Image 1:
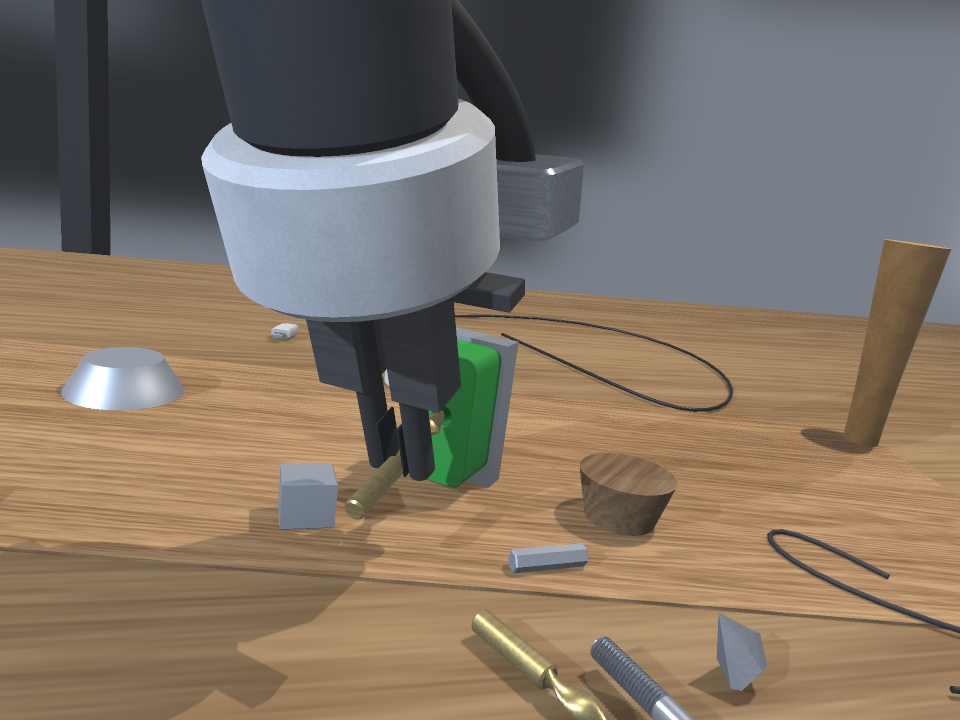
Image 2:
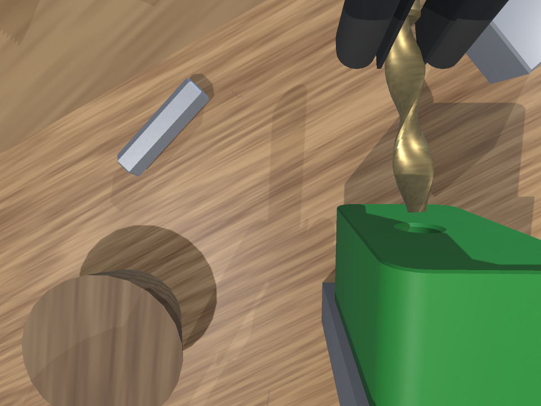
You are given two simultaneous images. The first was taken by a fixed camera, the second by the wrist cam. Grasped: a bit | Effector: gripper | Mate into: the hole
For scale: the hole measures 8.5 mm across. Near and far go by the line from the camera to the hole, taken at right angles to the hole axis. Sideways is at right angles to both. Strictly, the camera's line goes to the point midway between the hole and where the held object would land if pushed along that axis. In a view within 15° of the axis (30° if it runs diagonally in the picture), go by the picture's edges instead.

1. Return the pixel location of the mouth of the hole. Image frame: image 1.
x=441, y=416

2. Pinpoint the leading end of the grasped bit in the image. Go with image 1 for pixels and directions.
x=440, y=418

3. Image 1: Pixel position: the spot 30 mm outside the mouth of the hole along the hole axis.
x=405, y=436

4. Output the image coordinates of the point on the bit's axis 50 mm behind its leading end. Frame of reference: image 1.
x=381, y=480

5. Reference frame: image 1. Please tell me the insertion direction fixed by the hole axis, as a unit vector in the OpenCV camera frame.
[0.42, -0.19, 0.89]

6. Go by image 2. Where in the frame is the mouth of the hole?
x=419, y=227

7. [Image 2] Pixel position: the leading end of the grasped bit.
x=416, y=212

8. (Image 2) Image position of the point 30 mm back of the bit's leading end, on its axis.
x=404, y=63

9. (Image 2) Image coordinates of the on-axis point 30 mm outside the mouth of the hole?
x=428, y=72

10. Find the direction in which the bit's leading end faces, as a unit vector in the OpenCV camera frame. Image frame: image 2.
[0.07, 1.00, -0.03]

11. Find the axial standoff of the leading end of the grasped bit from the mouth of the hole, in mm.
3.3 mm

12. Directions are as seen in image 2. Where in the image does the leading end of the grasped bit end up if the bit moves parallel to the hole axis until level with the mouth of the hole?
x=415, y=228

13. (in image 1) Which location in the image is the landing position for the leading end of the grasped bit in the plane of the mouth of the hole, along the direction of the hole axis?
x=443, y=416

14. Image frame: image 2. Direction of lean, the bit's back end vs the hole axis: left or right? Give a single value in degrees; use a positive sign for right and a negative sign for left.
-8

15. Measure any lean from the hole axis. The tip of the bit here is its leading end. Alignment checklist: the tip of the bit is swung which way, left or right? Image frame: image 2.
right

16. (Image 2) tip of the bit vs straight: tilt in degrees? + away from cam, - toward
-8°

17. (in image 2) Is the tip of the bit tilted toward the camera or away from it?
toward

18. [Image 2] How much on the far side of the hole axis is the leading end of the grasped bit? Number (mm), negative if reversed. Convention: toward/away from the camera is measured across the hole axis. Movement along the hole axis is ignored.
-0.6

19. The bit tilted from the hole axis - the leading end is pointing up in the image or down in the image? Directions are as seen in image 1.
up
